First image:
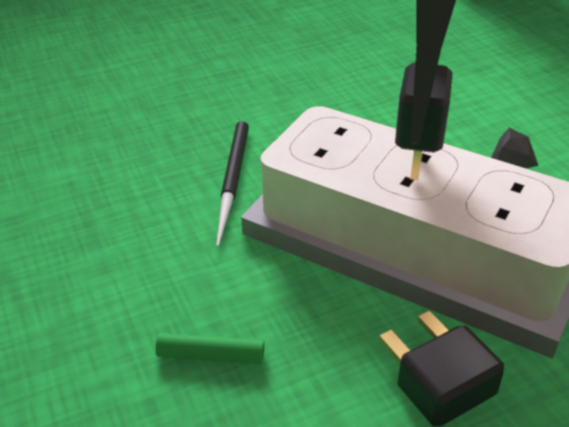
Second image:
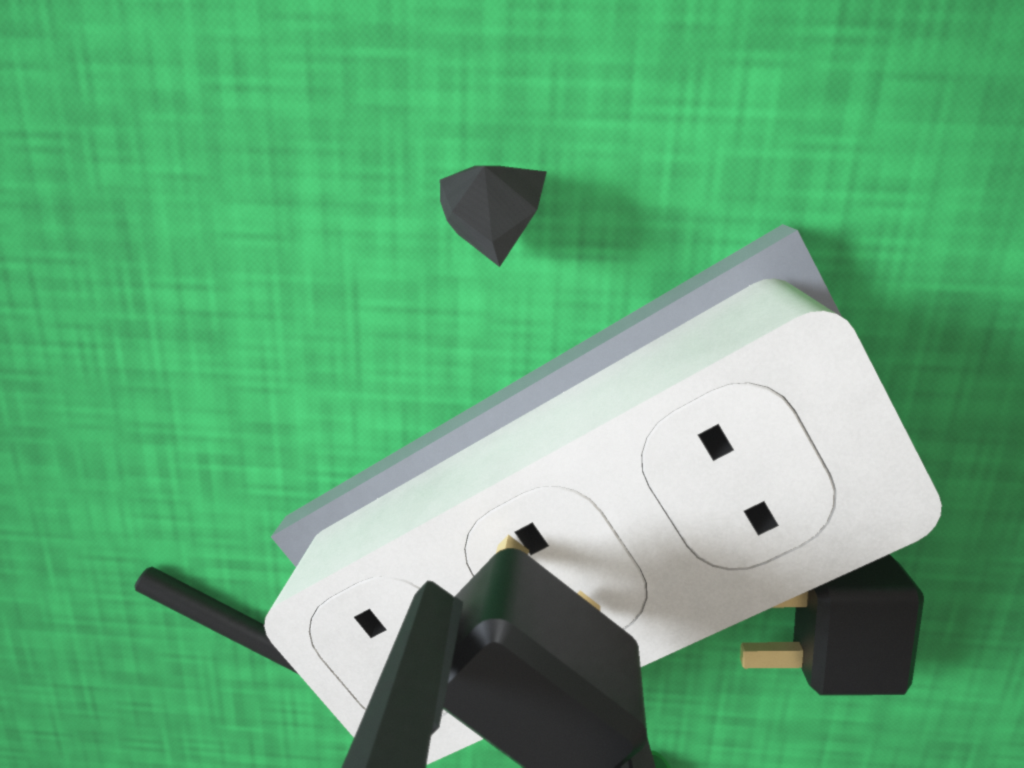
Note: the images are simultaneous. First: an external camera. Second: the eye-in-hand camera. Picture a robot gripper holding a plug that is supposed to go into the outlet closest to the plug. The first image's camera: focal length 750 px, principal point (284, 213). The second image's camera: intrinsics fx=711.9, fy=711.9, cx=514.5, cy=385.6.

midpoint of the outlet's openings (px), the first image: (416, 169)
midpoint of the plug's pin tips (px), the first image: (416, 164)
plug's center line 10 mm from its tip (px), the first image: (418, 147)
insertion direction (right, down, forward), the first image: [0.02, 0.75, 0.66]
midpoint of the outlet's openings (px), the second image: (556, 573)
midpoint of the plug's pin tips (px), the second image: (549, 574)
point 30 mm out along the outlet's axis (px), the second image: (554, 660)
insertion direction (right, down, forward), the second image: [0.06, -0.33, 0.94]
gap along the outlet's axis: 2 mm
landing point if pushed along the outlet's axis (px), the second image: (549, 569)
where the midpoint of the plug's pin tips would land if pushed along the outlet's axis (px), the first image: (416, 167)
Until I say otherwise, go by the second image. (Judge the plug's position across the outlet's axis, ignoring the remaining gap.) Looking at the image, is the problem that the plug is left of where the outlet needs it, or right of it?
It's left of it.
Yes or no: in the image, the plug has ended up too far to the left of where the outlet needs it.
Yes
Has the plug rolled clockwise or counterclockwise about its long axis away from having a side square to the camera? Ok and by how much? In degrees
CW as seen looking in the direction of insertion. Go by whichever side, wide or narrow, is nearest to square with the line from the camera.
clockwise, 35°
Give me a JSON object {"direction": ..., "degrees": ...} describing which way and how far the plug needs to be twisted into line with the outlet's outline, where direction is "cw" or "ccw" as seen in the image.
{"direction": "cw", "degrees": 18}
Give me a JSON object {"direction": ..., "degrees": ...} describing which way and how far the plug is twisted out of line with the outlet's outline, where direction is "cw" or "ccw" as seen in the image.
{"direction": "ccw", "degrees": 18}
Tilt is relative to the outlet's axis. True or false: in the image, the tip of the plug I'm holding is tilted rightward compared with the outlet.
True
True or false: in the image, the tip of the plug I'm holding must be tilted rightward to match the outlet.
False
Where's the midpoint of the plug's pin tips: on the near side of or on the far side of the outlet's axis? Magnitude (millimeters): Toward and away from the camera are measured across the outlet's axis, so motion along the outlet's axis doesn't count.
near side, 1 mm
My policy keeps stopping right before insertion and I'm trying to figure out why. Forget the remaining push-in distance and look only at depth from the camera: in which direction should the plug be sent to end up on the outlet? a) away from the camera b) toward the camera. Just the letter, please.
a
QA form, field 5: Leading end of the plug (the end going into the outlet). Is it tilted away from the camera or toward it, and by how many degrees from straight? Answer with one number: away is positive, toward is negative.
2°
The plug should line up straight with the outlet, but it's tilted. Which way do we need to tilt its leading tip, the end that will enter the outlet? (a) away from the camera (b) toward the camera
b
